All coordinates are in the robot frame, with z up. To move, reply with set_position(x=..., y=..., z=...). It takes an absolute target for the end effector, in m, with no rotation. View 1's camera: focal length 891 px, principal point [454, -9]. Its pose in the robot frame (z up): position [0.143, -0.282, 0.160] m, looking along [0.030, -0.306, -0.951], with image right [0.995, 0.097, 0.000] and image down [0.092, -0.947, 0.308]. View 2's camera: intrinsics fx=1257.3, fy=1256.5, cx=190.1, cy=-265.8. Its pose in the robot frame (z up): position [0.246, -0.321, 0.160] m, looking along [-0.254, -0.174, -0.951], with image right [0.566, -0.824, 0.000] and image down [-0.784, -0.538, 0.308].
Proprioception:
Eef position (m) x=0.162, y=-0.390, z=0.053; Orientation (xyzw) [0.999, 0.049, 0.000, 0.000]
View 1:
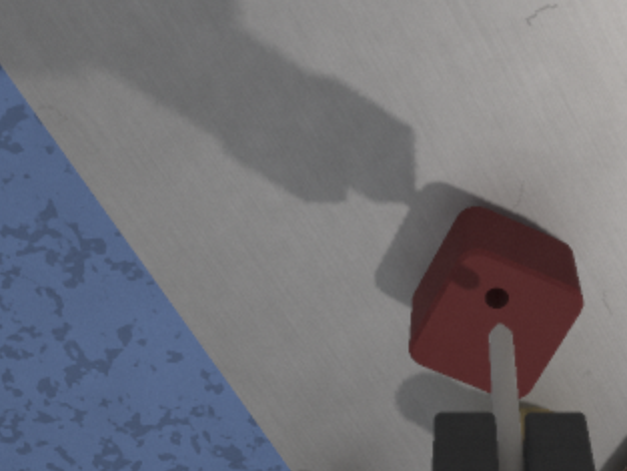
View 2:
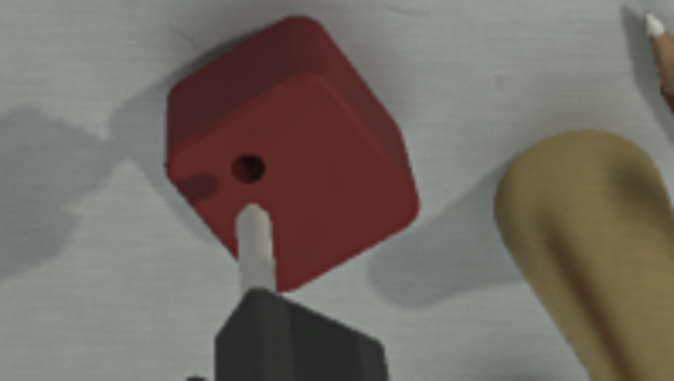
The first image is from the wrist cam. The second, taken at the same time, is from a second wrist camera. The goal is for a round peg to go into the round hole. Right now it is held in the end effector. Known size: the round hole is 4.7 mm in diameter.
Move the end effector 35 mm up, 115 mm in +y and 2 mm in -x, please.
set_position(x=0.160, y=-0.275, z=0.088)

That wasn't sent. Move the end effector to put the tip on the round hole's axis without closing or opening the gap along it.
set_position(x=0.162, y=-0.390, z=0.053)

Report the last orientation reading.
[0.999, 0.049, 0.000, 0.000]
